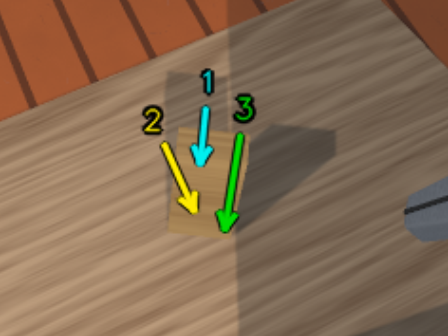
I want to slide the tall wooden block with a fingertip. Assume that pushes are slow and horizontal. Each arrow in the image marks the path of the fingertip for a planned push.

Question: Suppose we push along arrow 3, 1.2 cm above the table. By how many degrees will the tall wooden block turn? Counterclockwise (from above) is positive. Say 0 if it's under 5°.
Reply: -59
